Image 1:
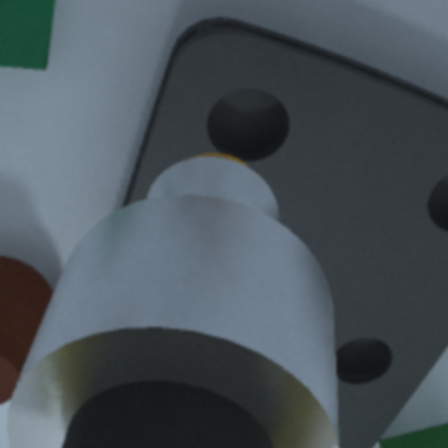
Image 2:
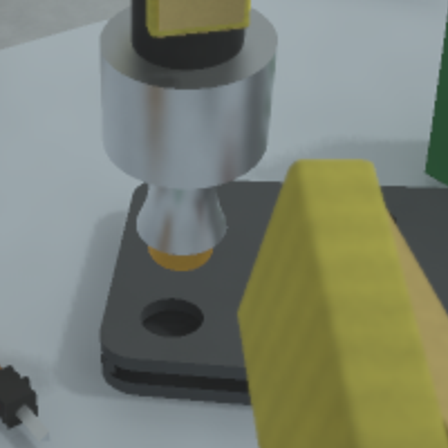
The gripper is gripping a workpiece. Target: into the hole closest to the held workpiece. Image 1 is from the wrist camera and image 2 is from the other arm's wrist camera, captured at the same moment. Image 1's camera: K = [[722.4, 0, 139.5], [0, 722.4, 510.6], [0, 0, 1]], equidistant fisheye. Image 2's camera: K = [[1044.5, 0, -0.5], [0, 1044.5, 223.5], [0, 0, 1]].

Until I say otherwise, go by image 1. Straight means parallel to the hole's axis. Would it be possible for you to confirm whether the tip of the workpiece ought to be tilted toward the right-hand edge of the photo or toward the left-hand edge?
It ought to be tilted toward the left-hand edge.

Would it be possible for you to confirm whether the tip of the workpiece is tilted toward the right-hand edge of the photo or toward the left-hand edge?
It is tilted toward the right-hand edge.

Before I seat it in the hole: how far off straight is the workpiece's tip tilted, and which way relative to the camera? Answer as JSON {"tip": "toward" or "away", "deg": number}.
{"tip": "away", "deg": 3}

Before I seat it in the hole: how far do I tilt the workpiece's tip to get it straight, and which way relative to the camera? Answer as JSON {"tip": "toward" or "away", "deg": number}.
{"tip": "toward", "deg": 3}

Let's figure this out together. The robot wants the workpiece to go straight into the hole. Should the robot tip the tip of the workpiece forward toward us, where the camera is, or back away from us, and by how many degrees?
Forward toward us, 3 degrees.

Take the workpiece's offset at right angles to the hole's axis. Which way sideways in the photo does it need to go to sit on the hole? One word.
right

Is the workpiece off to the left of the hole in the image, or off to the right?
It's off to the left.

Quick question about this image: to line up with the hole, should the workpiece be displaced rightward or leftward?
It should be displaced rightward.
